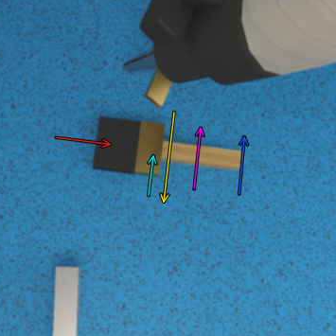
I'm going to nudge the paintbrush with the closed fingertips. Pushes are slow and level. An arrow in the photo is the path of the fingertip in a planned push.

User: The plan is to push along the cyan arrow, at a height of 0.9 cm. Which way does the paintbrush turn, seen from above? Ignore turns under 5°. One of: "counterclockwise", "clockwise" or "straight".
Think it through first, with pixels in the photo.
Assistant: The push goes from (148, 195) to (153, 156).
In the photo, it goes mostly up.
The center of mass is at (153, 150).
The push's line passes through the center of mass.
Pushing up, through the center of mass, slides it with almost no turn.
Answer: straight
